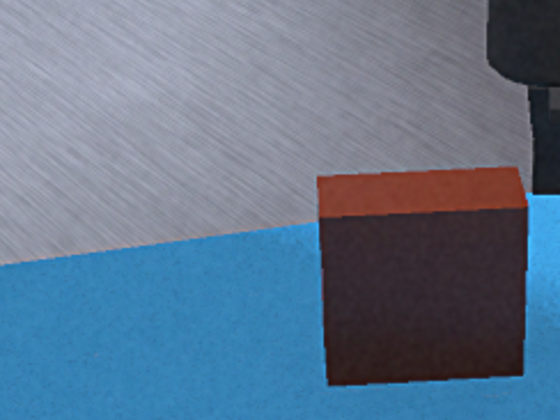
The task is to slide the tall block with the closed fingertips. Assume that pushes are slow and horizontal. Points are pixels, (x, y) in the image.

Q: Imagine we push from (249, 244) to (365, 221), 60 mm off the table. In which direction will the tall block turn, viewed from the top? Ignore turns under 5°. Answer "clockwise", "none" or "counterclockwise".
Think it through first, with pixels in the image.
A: In the image, it goes mostly right.
The center of mass is at (421, 277). Projected to the push's height, it's at (421, 210).
The push's line passes through the center of mass.
Pushing right, through the center of mass, slides it with almost no turn.
Answer: none
